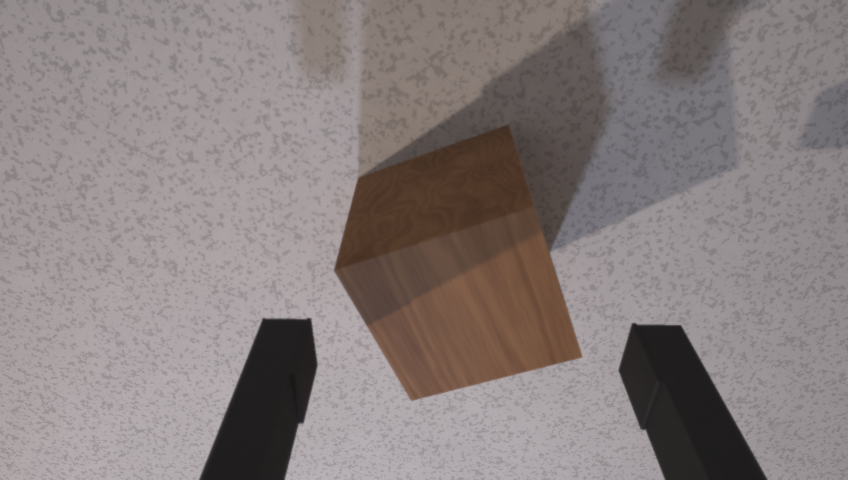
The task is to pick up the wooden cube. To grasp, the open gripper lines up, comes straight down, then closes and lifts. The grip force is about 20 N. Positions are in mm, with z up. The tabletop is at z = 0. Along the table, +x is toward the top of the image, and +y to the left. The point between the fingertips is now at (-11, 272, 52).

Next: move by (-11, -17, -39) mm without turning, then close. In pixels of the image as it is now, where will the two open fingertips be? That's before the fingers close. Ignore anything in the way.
(395, 279) and (634, 282)

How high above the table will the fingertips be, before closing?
13 mm

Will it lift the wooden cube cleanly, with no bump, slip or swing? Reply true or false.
false
